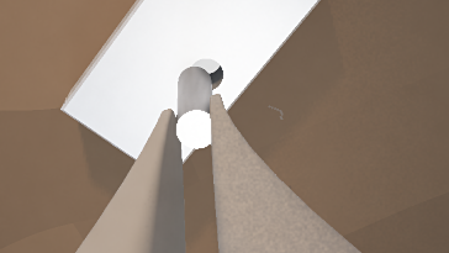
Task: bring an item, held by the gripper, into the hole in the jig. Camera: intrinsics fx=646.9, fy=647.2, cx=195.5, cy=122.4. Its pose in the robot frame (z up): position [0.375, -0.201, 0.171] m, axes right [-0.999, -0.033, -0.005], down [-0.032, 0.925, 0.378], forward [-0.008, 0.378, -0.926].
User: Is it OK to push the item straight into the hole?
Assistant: No. Move the item 3.7 mm to the right and 1.6 mm nearer to the camera. Then guide it straight in.
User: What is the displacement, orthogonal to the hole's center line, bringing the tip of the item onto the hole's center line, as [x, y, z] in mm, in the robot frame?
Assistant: [-3.6, -1.8, 0.0]
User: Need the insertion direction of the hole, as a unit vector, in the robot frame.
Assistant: [0.00, 0.00, -1.00]
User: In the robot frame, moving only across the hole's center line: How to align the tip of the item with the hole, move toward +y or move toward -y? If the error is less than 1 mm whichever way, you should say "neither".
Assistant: -y
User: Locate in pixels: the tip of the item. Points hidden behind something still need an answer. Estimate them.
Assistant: [194, 82]
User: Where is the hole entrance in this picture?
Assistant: [206, 74]
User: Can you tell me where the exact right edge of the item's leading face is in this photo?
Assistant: [211, 82]
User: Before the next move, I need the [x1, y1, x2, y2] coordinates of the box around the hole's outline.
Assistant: [189, 58, 223, 91]
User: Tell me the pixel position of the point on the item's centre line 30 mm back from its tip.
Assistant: [196, 116]
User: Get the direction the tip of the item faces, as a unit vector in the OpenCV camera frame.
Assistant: [-0.01, -0.37, 0.93]
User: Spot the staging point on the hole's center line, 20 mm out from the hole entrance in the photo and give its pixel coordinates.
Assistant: [207, 96]
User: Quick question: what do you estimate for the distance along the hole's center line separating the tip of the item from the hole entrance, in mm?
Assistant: 2.6 mm
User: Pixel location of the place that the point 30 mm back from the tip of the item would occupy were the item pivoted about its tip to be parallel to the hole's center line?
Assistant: [193, 117]
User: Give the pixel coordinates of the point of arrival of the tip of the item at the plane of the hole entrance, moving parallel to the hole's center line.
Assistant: [194, 79]
